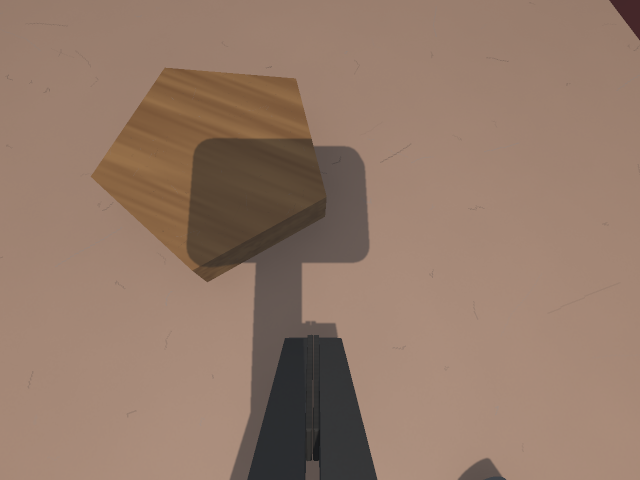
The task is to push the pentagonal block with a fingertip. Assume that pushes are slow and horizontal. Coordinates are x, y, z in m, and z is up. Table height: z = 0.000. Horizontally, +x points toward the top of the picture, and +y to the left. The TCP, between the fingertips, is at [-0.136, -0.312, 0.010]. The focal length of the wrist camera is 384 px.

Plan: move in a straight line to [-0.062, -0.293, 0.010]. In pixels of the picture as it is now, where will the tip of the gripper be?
[263, 144]

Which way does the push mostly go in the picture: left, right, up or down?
up

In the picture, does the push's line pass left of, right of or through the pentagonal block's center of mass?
Right of it

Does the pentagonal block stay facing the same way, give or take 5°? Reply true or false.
false
